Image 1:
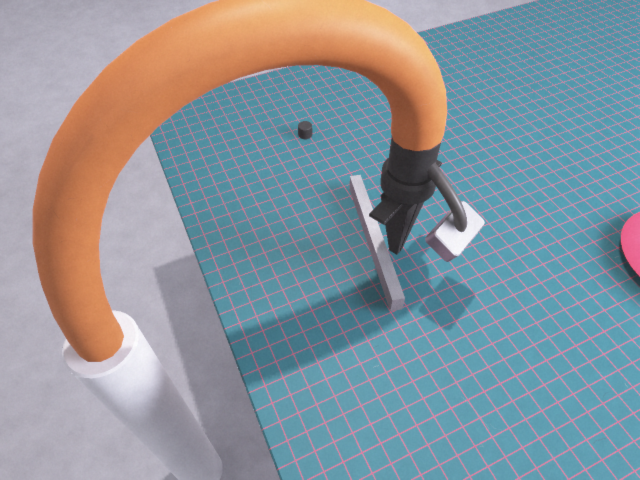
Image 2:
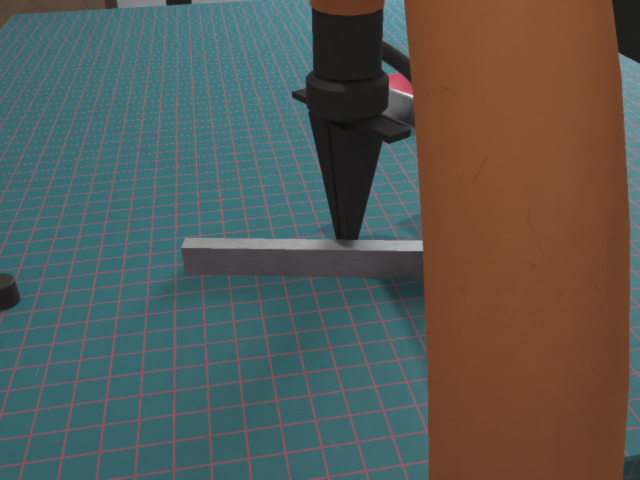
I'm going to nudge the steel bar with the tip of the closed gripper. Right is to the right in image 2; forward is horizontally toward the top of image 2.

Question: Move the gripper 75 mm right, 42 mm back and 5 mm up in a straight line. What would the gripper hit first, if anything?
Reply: The steel bar
